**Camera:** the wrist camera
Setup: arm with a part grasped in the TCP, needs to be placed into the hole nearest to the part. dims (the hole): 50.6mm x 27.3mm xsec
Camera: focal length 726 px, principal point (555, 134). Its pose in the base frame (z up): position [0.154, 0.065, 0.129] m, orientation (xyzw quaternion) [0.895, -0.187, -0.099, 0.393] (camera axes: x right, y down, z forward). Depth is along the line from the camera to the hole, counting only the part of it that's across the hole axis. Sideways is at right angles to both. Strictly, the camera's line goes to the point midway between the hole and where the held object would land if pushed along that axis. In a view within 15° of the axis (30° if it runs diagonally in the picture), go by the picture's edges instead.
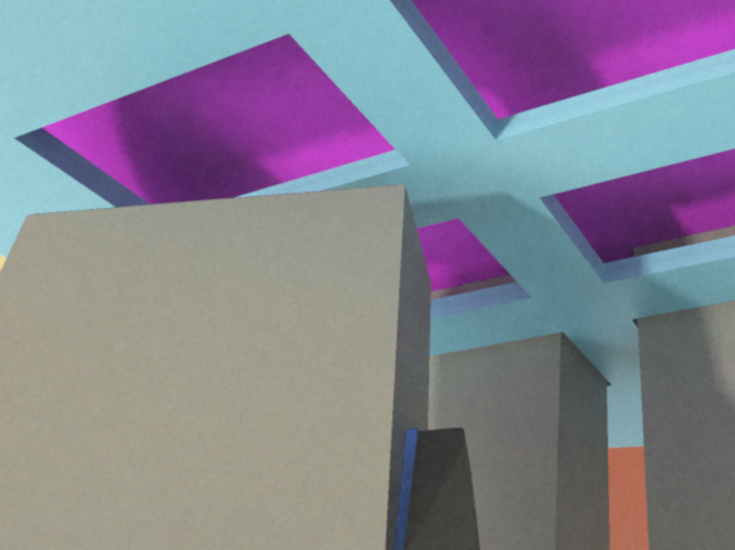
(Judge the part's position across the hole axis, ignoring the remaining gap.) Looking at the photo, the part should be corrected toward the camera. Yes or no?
Yes
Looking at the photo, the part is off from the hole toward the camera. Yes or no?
No
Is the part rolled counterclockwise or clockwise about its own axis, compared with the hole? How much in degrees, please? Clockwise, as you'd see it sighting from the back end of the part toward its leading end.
24 deg clockwise
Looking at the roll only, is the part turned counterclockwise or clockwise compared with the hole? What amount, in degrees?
24 deg clockwise
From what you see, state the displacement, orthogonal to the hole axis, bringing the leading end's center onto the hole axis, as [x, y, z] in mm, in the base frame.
[-2.1, 10.5, 0.0]
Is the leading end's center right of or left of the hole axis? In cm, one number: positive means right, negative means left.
+0.97
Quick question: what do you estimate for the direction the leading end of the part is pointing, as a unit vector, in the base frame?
[-0.11, 0.06, -0.99]
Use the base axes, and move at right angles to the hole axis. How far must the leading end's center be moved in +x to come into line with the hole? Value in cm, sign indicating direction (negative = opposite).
-0.21
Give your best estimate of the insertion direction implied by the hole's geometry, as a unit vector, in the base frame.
[0.00, 0.00, -1.00]
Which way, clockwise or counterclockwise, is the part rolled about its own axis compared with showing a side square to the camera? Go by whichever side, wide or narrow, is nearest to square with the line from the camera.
Counterclockwise
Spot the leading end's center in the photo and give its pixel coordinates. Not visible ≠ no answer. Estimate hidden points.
(250, 248)
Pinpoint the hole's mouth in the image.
(213, 151)
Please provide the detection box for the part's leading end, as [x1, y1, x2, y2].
[36, 184, 426, 303]
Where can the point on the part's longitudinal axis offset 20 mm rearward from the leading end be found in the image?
(221, 381)
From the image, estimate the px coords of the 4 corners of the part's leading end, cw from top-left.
(36, 213), (401, 184), (426, 276), (120, 303)
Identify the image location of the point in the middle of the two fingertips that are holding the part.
(200, 470)
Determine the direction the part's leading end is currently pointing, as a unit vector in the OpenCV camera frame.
[-0.09, -0.75, 0.66]
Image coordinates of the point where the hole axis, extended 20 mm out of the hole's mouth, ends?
(159, 269)
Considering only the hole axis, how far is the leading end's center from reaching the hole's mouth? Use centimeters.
1.09 cm
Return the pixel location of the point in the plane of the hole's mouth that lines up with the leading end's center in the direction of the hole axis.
(272, 188)
